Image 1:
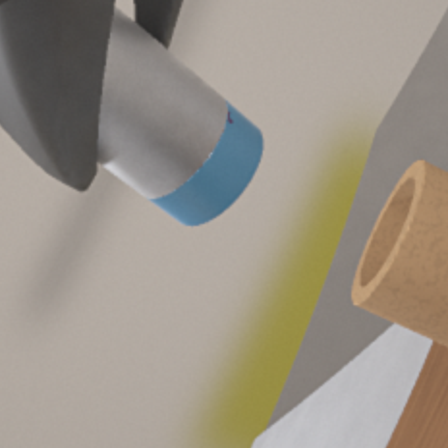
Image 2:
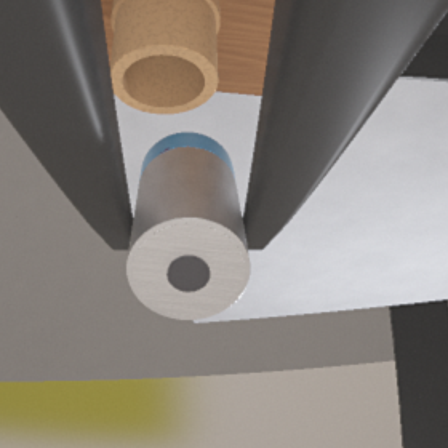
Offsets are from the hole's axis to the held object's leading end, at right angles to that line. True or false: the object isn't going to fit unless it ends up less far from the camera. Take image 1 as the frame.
False

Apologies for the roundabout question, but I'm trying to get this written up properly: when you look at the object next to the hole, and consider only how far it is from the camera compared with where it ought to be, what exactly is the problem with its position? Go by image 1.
It's too close to the camera

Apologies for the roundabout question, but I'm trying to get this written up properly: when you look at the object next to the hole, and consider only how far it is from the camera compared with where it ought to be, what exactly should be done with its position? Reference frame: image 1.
Move it farther from the camera

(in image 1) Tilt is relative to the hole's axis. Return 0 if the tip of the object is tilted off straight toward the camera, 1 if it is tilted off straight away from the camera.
1

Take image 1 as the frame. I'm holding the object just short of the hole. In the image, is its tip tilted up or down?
Down

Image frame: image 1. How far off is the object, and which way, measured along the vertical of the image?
5.5 mm toward the bottom
